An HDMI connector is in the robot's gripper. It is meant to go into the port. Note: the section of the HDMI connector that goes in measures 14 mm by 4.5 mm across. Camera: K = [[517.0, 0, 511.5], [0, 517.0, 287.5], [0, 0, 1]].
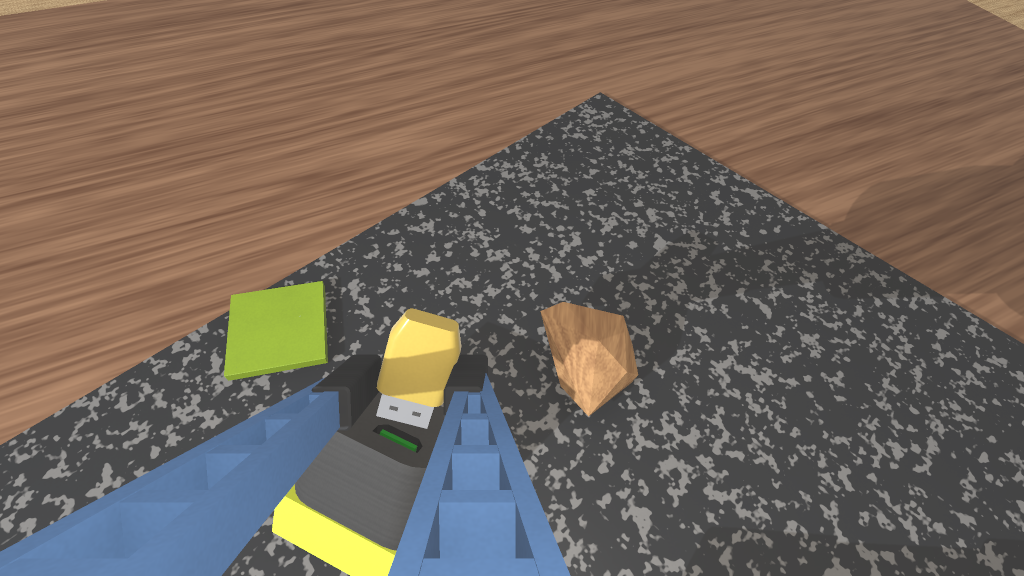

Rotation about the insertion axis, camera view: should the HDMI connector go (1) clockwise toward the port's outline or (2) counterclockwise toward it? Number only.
1
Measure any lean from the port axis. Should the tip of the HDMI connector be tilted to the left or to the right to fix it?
The tip should be tilted to the right.
